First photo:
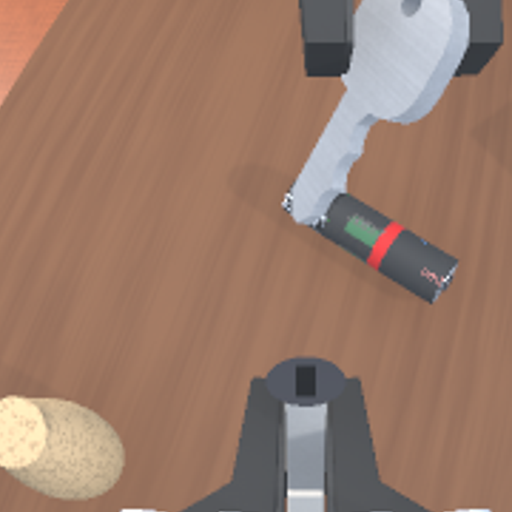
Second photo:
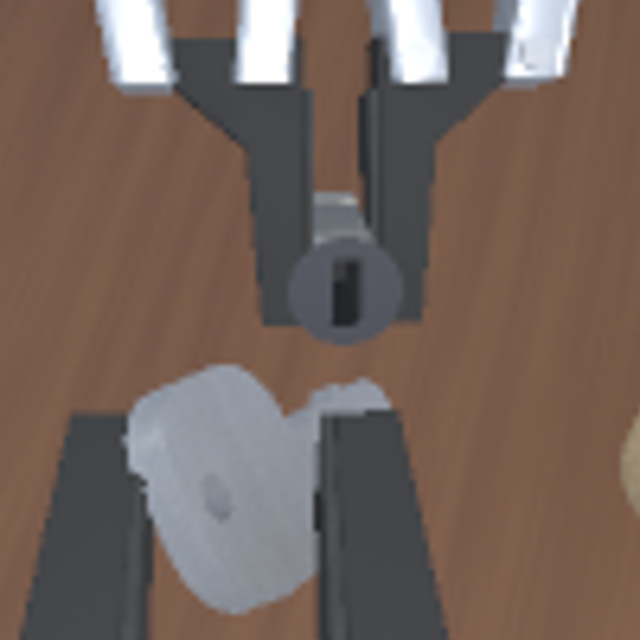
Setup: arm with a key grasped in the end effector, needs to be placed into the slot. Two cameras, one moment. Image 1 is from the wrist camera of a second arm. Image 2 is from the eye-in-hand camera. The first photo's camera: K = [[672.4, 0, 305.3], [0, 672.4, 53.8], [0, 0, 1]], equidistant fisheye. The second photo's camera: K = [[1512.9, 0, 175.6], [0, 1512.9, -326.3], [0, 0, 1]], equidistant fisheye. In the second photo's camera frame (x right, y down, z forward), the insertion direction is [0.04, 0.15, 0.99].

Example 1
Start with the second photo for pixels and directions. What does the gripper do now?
Tilt the key's tail end 24° right and 12° away from the camera, pivoting on its leading end. Twist it 29° clockwise, as seen from its tail end. Shift the key 4.1 mm toward the camera. Then push it straight in.
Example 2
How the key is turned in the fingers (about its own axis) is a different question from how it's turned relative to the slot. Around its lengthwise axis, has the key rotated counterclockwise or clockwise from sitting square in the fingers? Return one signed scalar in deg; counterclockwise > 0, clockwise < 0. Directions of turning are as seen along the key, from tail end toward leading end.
28
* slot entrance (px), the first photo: (305, 380)
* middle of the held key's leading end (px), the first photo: (300, 219)
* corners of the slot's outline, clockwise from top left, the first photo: (296, 365), (315, 365), (316, 396), (295, 396)
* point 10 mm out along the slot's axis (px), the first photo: (305, 335)
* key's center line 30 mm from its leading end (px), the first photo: (392, 57)
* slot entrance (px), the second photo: (345, 291)
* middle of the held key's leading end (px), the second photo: (374, 401)
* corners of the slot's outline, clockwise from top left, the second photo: (331, 258), (360, 257), (359, 324), (331, 325)
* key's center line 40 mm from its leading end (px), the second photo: (188, 510)
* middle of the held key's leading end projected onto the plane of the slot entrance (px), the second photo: (352, 322)
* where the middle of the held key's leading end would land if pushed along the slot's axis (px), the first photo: (301, 366)
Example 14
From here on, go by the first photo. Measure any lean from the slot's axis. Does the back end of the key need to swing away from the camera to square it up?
Yes
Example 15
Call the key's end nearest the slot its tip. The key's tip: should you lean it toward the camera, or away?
toward
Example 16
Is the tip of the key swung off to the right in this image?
No.
